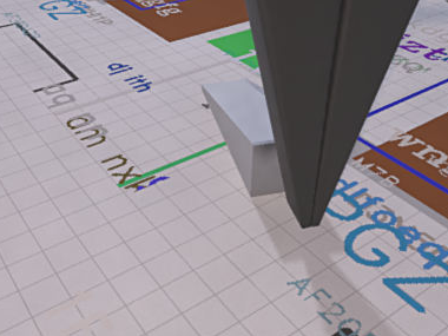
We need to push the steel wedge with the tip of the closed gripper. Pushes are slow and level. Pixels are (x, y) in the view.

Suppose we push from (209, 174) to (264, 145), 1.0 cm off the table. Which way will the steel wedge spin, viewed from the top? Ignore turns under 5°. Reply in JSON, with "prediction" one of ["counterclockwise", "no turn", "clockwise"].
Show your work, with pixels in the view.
In the view, it goes mostly right.
The center of mass is at (255, 130).
The push's line passes below the center of mass.
Pushing right, below the center of mass, turns it counterclockwise.
Answer: {"prediction": "counterclockwise"}
